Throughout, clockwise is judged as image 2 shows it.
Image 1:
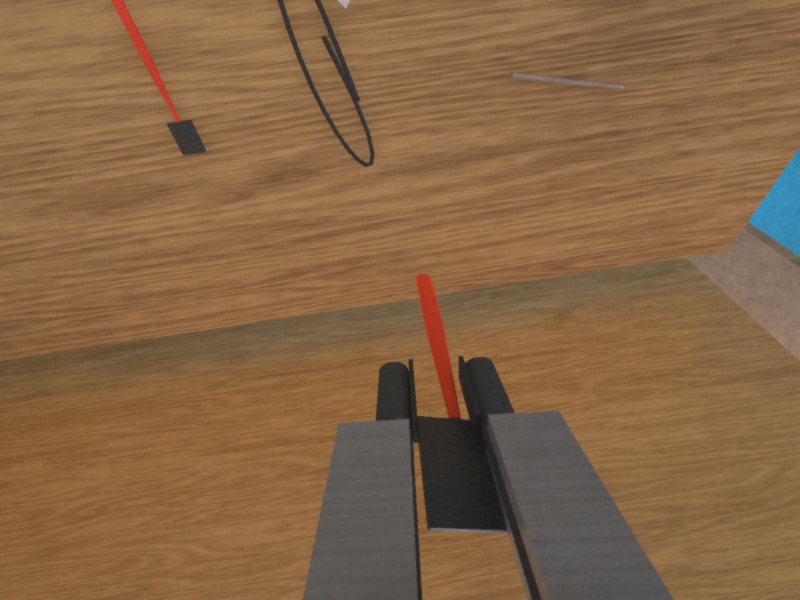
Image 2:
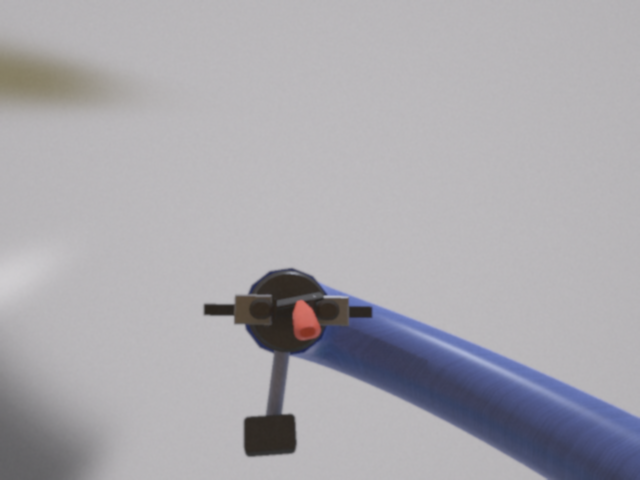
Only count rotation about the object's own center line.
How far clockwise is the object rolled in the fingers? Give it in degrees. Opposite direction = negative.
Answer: -12
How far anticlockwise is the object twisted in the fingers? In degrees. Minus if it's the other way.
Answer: 12
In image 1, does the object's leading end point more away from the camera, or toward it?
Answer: Away
